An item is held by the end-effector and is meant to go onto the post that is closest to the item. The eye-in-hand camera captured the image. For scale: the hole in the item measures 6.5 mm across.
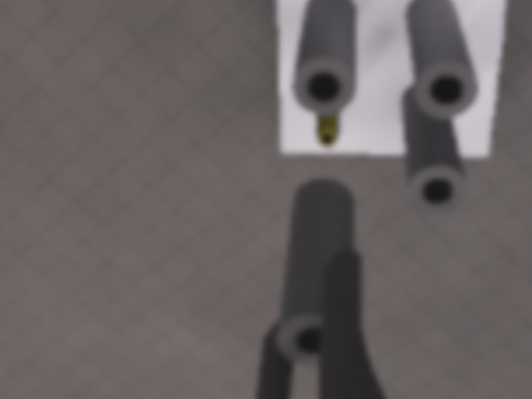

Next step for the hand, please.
It's lined up and straight, so guide it straight on.
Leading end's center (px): (323, 202)
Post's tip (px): (327, 139)
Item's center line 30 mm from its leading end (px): (317, 309)
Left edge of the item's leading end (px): (292, 200)
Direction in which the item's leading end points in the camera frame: [0.00, -0.55, 0.83]
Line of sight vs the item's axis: 36°
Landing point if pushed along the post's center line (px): (327, 139)
